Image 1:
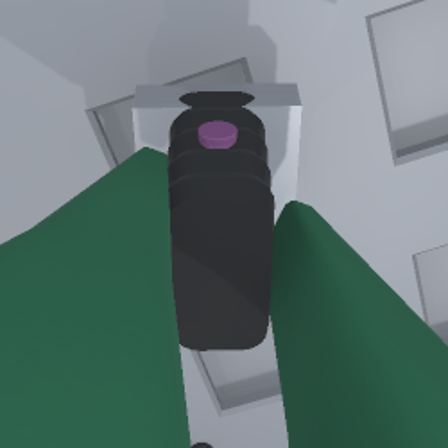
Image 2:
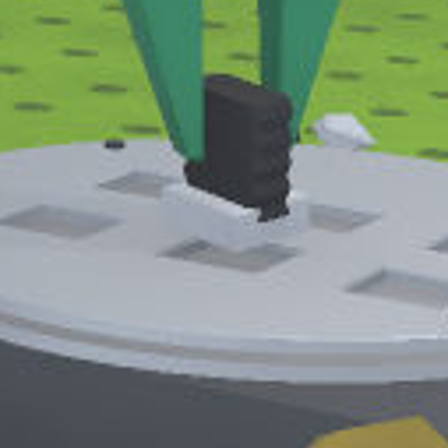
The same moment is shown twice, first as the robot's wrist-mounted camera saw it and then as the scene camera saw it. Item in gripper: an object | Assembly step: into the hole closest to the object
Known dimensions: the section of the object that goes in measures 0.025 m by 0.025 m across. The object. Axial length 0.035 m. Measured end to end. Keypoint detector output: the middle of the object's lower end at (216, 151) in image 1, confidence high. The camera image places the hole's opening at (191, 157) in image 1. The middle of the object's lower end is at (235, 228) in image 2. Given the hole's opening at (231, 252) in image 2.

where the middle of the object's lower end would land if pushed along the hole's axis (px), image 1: (214, 140)
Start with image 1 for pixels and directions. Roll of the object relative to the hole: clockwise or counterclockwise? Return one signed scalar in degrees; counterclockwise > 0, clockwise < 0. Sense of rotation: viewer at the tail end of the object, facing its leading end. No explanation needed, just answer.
-17
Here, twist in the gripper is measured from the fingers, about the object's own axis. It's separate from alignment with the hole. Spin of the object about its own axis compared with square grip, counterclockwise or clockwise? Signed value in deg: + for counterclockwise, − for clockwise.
+24
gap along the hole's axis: 4.6 mm
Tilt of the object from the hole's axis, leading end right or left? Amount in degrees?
right, 5°
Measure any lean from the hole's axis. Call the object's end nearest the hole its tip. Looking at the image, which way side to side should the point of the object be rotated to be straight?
Left
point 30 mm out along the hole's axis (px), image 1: (202, 248)
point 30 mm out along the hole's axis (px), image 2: (234, 128)
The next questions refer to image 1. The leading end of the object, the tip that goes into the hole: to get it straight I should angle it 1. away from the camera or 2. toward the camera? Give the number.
1
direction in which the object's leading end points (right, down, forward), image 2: [-0.10, 0.86, 0.50]
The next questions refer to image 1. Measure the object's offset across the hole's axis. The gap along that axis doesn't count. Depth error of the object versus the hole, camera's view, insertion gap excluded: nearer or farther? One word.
nearer
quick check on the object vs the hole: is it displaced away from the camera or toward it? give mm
toward the camera, 2.5 mm
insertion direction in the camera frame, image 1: [-0.08, -0.54, 0.84]
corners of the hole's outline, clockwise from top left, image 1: (92, 114), (241, 64), (281, 197), (146, 239)
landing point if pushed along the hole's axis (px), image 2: (234, 246)
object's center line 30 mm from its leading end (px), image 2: (238, 108)
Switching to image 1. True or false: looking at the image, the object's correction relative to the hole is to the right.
False
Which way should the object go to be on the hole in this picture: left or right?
left
